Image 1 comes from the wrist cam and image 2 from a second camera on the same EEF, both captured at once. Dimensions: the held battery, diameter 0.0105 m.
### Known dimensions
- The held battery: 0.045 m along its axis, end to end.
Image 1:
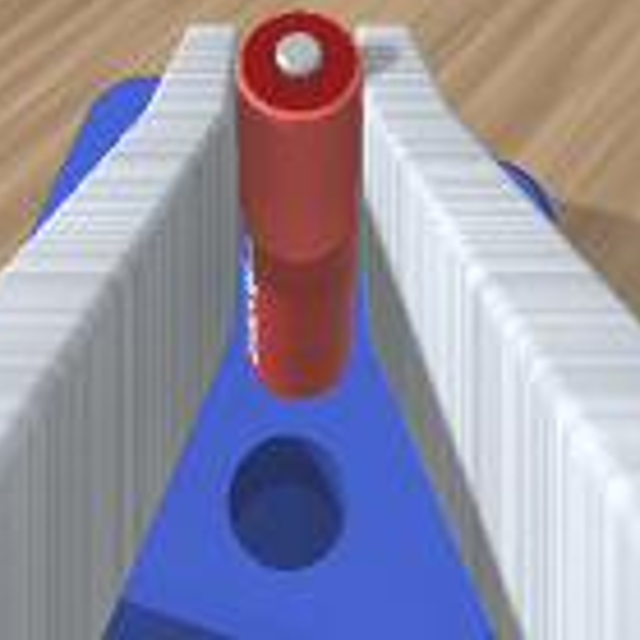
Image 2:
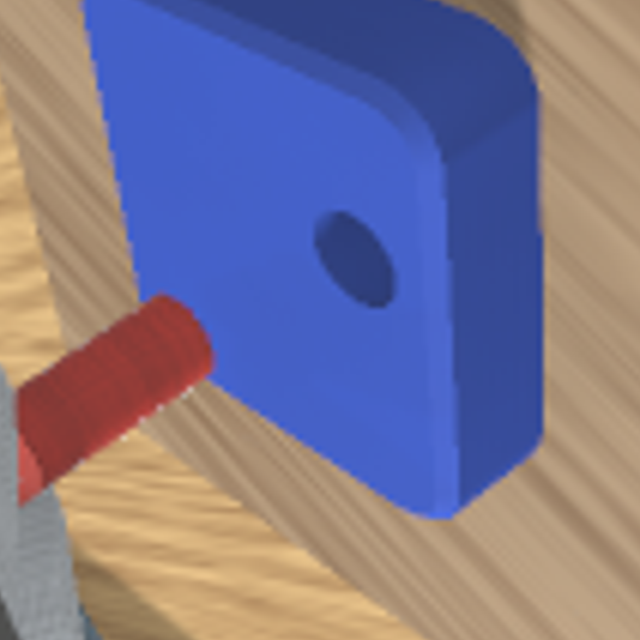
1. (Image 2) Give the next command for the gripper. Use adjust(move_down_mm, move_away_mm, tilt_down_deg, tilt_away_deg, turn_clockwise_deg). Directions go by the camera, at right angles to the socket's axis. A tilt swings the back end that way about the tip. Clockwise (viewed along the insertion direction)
adjust(3.8, -3.9, 0, 0, 0)
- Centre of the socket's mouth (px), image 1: (287, 500)
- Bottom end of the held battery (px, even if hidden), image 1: (298, 344)
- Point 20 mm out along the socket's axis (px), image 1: (286, 402)
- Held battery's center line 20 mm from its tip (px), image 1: (298, 228)
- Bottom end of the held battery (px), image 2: (184, 333)
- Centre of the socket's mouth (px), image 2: (354, 259)
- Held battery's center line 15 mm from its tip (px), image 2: (77, 406)
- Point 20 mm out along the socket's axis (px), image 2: (218, 353)
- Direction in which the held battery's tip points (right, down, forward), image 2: [0.80, -0.51, 0.33]
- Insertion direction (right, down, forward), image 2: [0.80, -0.51, 0.33]
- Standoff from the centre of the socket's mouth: 20.1 mm
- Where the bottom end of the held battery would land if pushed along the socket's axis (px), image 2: (318, 242)
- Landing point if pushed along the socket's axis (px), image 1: (298, 443)
